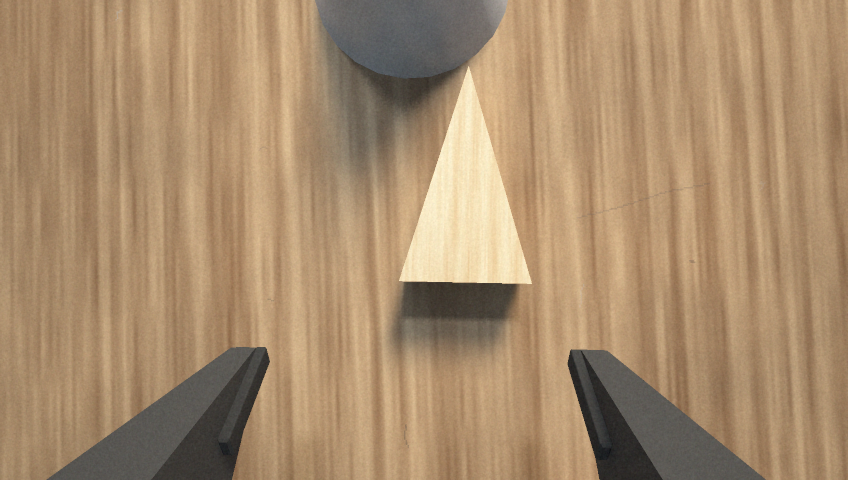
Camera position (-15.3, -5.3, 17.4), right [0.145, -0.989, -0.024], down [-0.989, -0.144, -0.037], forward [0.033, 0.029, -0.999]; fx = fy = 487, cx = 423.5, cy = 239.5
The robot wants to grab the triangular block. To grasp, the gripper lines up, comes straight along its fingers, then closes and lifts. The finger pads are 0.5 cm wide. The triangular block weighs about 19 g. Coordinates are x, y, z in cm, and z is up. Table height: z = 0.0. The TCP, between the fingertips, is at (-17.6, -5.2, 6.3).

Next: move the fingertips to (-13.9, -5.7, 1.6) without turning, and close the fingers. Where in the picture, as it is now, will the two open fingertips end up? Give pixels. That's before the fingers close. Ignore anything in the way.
(349, 215) and (559, 215)

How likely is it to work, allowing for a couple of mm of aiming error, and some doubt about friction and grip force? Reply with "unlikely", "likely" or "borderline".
likely
